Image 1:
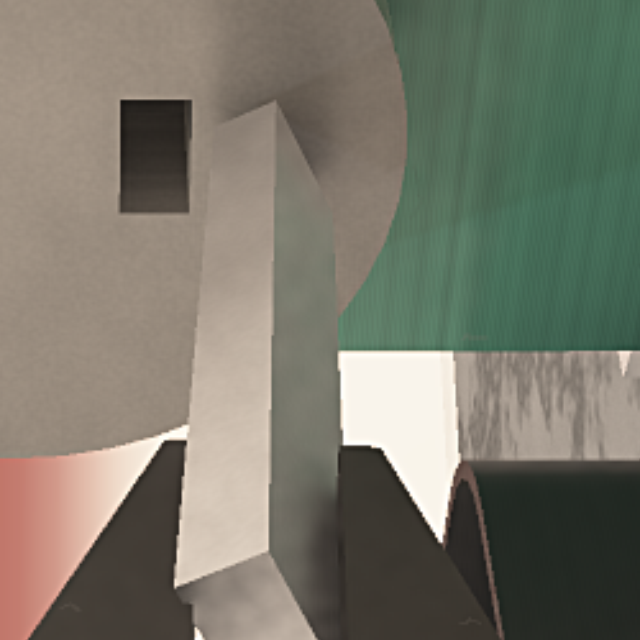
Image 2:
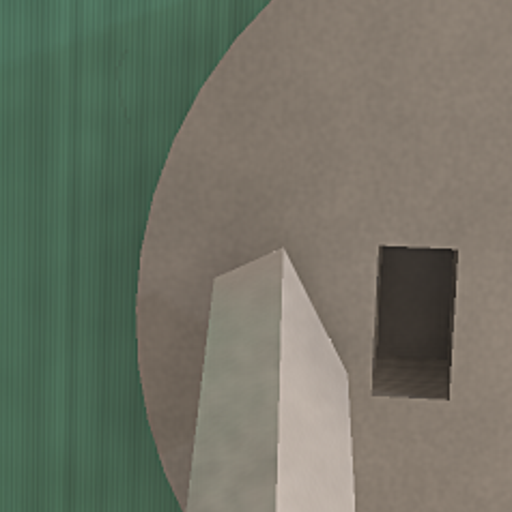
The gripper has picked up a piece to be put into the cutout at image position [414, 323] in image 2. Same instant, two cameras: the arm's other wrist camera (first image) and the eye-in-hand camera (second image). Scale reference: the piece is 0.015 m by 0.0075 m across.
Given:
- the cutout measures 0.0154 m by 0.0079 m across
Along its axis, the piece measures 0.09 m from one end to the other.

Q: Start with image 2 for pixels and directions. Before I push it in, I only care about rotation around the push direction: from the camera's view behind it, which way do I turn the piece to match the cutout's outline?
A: Clockwise

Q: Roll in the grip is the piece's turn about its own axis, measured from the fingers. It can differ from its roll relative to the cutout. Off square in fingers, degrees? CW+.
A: -27°

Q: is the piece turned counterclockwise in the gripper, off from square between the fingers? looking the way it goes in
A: yes

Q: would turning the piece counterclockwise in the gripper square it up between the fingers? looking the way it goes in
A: no

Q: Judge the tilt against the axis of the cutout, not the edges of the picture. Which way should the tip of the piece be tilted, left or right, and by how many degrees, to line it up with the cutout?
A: Right, 4 degrees

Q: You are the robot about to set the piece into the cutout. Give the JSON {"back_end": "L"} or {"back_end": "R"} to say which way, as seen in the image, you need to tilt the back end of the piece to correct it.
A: {"back_end": "L"}

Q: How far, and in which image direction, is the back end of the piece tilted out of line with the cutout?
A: 4° to the right

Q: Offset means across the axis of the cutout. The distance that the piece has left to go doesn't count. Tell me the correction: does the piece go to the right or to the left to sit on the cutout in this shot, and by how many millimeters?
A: To the right, 13.0 millimeters

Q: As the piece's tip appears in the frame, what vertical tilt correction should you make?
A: Tip tilted down

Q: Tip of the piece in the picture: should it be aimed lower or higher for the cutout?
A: lower
